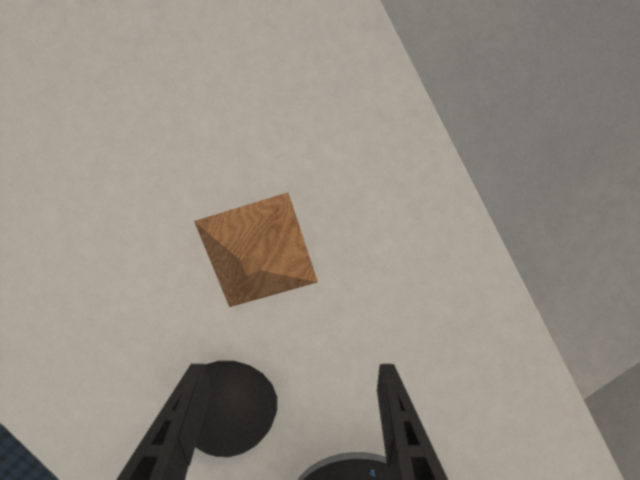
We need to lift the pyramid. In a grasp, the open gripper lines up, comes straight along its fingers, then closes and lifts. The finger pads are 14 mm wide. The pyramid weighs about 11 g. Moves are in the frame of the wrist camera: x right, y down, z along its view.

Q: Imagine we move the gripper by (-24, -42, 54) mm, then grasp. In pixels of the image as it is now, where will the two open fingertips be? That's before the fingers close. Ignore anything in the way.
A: (189, 249) and (310, 249)

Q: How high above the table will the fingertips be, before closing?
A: 11 mm

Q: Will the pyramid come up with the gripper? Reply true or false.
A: false

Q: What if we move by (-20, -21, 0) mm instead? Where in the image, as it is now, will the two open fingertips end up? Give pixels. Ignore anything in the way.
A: (149, 316) and (318, 316)

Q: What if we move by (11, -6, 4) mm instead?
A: (242, 355) and (407, 355)

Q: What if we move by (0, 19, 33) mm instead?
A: (230, 394) and (366, 395)
